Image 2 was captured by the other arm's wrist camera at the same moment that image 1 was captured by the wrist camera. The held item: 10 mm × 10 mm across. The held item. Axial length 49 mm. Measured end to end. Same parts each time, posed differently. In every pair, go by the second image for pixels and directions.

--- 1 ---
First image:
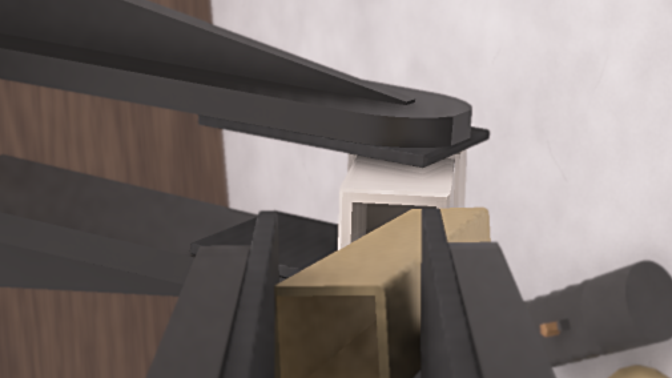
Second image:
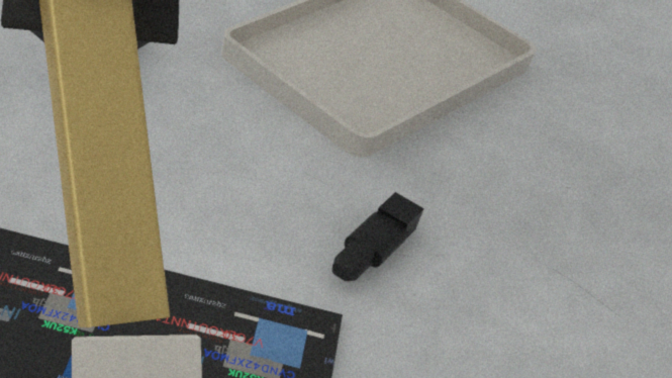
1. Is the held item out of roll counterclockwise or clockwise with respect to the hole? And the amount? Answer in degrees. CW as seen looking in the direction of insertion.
6° counterclockwise
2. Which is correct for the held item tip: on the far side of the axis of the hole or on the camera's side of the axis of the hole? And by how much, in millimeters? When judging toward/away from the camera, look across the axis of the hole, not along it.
7 mm to the far side
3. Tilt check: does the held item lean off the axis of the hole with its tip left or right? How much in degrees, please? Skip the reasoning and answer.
6° right
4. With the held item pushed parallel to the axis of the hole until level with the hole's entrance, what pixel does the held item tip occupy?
(123,352)
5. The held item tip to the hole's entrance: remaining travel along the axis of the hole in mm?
4 mm

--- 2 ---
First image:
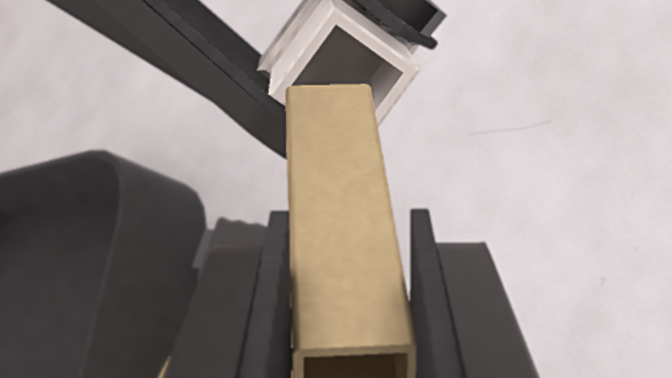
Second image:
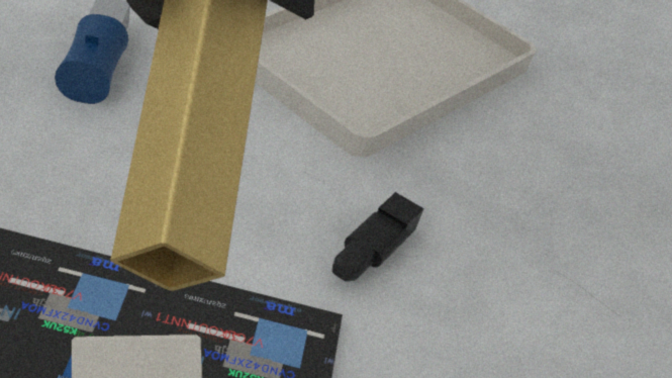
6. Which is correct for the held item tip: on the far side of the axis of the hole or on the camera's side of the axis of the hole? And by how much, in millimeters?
0 mm
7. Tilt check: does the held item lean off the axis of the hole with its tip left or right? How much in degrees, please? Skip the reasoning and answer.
11° left
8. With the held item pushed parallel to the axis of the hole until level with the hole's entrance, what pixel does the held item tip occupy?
(169,343)
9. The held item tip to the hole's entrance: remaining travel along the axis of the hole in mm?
9 mm

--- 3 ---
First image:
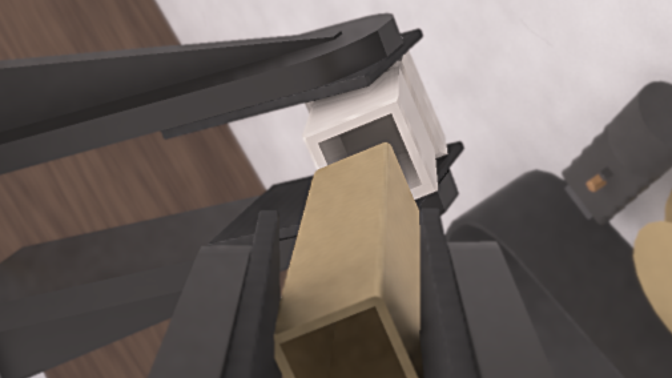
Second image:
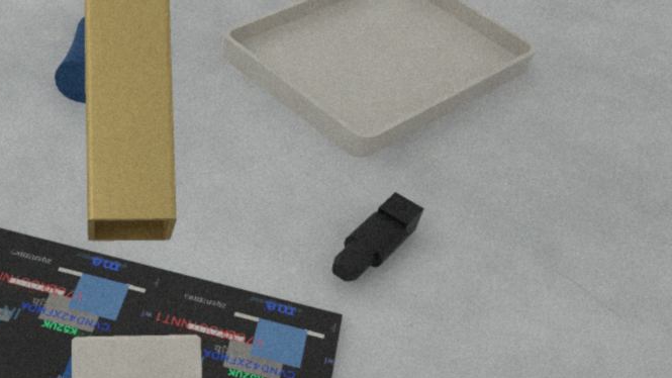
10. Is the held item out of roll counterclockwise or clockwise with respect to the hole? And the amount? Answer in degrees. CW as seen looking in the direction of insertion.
0°
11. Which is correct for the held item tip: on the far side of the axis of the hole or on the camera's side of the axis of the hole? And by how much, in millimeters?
0 mm
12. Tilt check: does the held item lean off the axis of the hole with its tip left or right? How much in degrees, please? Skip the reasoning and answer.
0°
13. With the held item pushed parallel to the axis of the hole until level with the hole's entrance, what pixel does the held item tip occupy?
(133,344)
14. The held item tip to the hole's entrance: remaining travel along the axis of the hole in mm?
13 mm

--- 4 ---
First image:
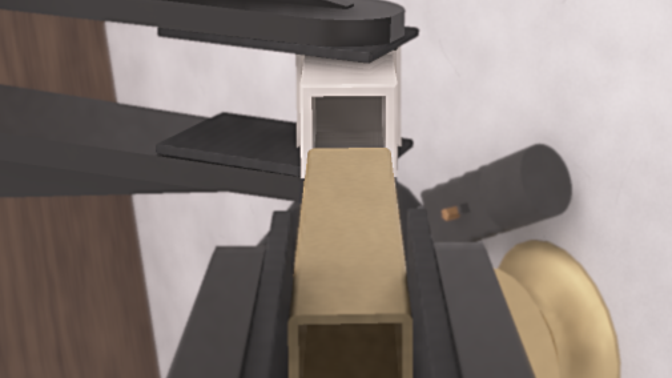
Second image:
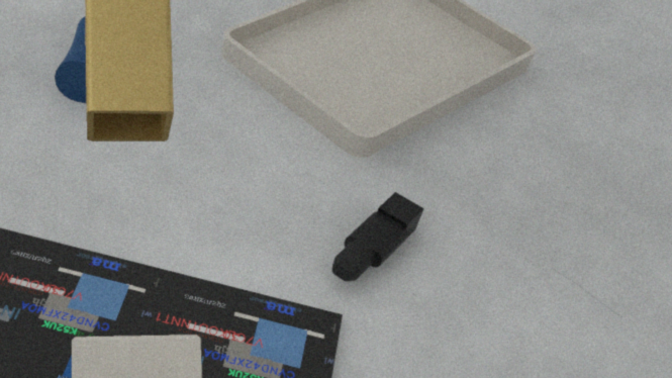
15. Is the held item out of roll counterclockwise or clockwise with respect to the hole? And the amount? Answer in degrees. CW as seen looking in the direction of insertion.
0°
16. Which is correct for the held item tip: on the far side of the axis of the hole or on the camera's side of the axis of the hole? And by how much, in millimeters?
0 mm
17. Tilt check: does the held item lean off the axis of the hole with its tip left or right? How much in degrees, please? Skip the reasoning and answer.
0°
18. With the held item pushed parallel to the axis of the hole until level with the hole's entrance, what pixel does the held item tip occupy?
(133,344)
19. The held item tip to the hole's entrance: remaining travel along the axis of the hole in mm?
26 mm

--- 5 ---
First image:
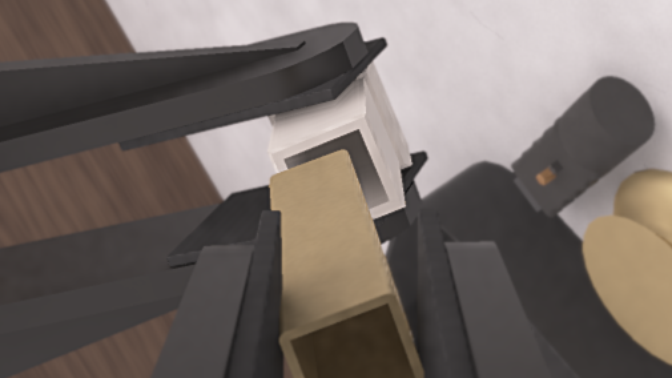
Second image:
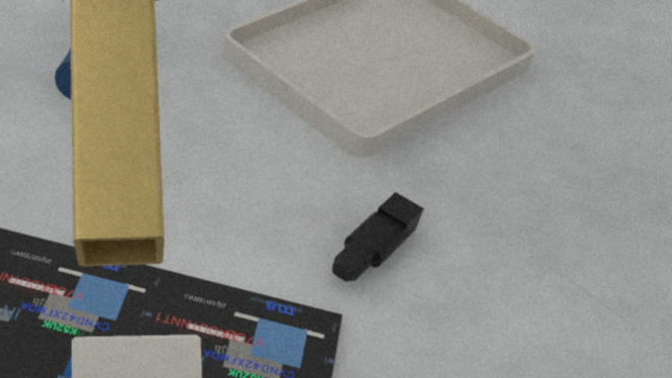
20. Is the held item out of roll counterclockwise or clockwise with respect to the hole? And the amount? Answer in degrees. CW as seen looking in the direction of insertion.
3° clockwise
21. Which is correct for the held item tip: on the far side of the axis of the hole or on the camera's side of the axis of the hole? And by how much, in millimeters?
1 mm to the camera's side
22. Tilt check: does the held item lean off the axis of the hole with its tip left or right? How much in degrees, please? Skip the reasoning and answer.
0°
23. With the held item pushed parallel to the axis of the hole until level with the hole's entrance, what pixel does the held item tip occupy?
(121,342)
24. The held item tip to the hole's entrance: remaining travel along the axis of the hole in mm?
10 mm
